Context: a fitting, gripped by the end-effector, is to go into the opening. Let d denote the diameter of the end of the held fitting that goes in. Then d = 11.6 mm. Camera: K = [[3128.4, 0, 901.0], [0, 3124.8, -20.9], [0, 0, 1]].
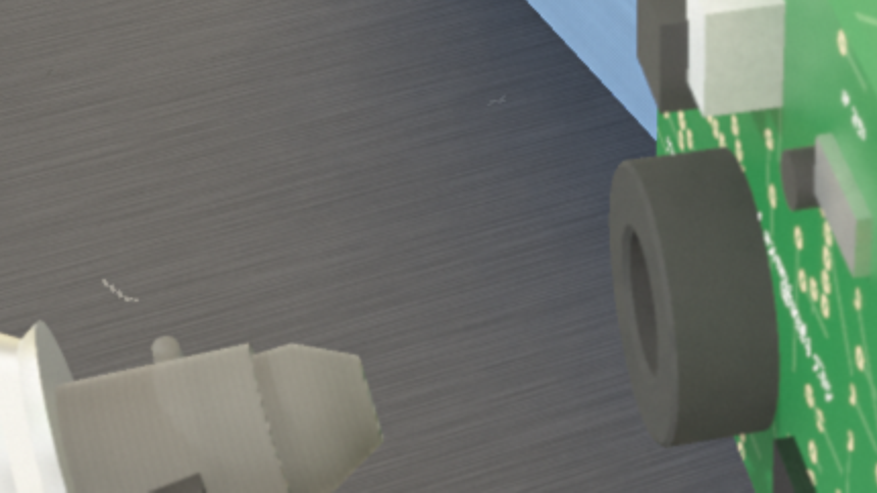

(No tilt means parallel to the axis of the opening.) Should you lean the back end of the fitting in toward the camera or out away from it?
toward
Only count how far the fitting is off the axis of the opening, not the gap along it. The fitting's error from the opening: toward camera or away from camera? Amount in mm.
Toward camera, 6 mm.
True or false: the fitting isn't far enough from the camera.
True
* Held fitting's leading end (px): [370, 398]
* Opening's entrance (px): [639, 304]
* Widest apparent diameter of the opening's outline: 148 px
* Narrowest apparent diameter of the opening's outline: 26 px
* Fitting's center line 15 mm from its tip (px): [177, 459]
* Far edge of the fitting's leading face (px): [371, 397]
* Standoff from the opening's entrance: 23 mm
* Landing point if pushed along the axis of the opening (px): [659, 353]
